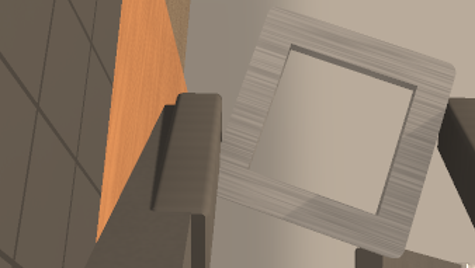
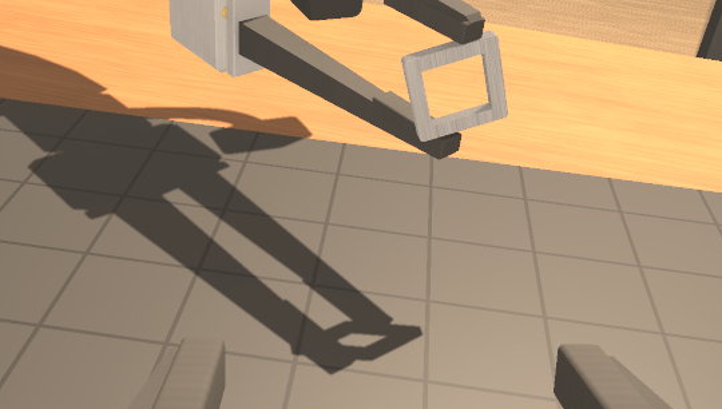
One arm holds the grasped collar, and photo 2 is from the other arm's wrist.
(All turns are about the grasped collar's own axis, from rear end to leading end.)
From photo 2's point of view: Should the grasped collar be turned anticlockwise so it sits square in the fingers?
No
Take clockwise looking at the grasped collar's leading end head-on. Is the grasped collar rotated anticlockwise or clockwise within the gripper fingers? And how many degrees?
18° anticlockwise
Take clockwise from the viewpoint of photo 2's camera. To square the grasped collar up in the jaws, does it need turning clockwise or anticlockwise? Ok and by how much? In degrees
18° clockwise
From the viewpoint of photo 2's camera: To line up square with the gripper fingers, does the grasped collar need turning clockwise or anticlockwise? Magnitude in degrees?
18° clockwise
